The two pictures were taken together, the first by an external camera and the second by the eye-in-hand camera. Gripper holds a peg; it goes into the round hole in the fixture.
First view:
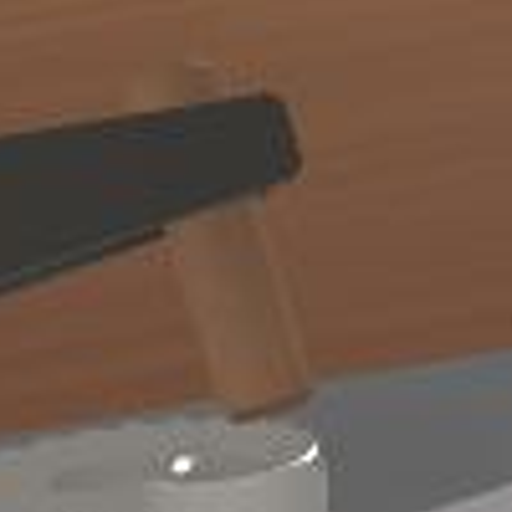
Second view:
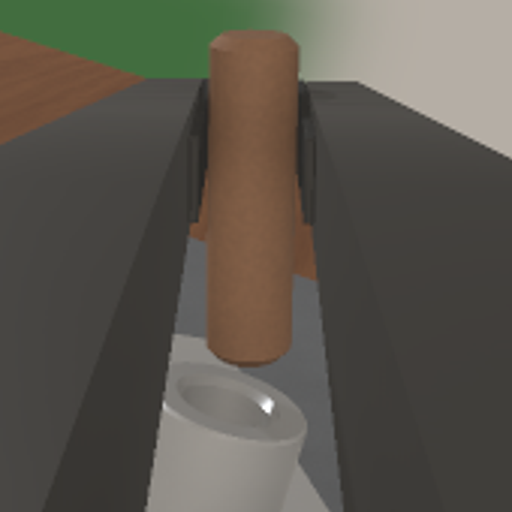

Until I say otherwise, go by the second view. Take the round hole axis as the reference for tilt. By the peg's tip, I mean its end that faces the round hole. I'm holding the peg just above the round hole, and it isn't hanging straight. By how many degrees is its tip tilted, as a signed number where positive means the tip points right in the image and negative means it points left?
15°

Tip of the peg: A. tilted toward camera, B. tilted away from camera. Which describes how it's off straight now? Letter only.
B

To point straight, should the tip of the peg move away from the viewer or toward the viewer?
toward

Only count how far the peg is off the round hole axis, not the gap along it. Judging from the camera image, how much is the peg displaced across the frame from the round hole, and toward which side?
0.6 mm toward the right

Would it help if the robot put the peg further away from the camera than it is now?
No
